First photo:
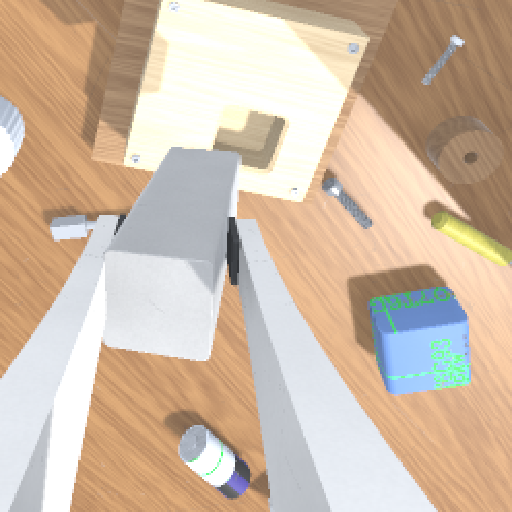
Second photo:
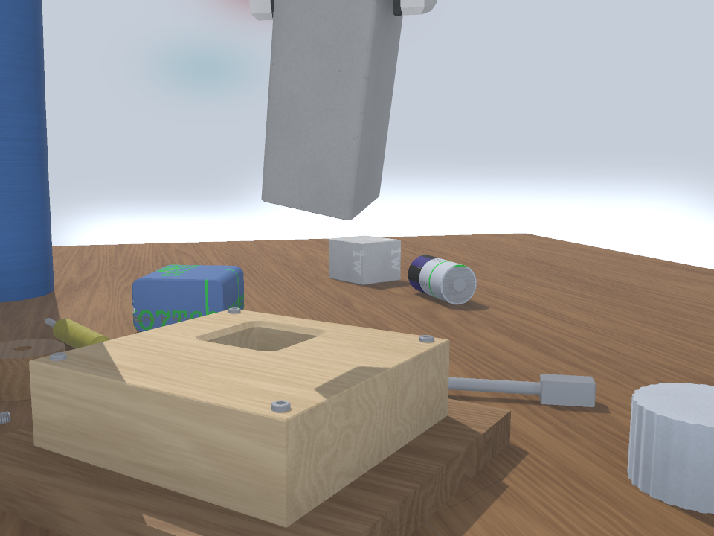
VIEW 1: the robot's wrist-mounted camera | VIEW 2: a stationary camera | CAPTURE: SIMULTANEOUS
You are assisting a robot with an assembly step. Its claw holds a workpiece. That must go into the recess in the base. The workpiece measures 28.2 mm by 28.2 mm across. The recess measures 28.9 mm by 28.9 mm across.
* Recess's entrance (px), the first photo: [247, 140]
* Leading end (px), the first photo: [202, 182]
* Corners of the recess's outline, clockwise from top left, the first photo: [225, 106], [287, 120], [267, 172], [208, 160]
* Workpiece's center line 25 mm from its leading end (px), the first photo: [193, 207]
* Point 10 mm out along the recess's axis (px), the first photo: [249, 151]
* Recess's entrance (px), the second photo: [262, 334]
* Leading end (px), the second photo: [322, 198]
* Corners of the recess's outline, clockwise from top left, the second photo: [197, 337], [255, 321], [324, 331], [270, 350]
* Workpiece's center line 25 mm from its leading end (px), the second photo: [330, 114]
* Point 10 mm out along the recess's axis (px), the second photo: [262, 304]
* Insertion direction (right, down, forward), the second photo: [-0.01, 0.99, 0.15]
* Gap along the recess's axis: 45 mm
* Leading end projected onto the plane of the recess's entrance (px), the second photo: [322, 344]
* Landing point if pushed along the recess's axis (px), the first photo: [198, 129]
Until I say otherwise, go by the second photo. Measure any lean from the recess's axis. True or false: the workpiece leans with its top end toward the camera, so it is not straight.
True
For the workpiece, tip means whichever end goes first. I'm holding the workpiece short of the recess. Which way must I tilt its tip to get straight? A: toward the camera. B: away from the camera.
A
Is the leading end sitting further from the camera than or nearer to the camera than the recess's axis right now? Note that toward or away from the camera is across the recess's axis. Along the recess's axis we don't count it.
Nearer
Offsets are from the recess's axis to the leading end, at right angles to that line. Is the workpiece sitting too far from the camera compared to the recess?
No
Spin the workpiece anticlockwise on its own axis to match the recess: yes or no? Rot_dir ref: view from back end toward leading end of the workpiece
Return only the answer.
No
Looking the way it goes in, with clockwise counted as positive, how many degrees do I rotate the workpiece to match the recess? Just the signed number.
+13
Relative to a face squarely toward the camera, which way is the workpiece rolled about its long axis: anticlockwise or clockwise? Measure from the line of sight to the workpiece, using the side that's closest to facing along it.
Clockwise
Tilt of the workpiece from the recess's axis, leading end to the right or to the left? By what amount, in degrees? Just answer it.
5° left
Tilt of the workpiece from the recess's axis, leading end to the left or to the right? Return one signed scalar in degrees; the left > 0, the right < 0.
5
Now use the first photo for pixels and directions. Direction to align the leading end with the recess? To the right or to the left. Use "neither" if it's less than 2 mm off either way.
Right
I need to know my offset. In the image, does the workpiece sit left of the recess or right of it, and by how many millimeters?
Left of it, 21 mm
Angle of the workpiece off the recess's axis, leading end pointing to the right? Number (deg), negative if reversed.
8
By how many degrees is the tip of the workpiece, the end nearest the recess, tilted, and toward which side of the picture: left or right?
8° to the right
